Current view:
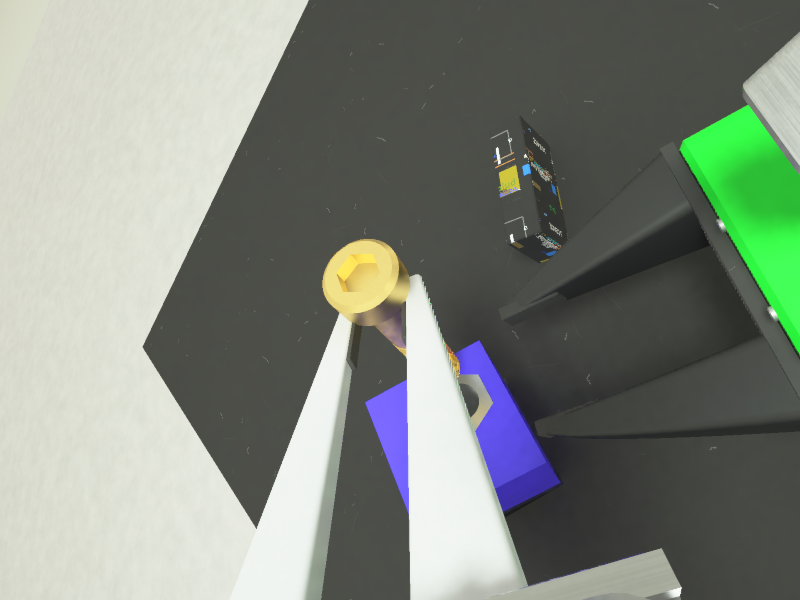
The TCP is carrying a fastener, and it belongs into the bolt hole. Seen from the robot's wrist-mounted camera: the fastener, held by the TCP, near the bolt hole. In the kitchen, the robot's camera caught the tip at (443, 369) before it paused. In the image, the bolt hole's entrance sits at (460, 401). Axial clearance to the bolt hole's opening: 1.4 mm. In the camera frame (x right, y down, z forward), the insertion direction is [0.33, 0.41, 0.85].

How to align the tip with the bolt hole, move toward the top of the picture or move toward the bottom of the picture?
Down
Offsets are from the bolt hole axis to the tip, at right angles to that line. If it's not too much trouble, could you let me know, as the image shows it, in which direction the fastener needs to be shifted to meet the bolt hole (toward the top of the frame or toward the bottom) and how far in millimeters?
Toward the bottom of the frame, 15 mm
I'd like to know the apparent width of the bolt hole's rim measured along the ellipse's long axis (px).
38
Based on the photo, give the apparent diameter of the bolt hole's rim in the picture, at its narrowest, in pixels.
36
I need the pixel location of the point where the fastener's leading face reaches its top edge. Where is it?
(443, 354)
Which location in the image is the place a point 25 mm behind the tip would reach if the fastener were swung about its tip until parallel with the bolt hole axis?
(427, 351)
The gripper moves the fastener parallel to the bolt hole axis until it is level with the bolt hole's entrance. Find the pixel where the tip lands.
(444, 370)
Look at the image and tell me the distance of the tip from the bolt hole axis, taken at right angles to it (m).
0.016
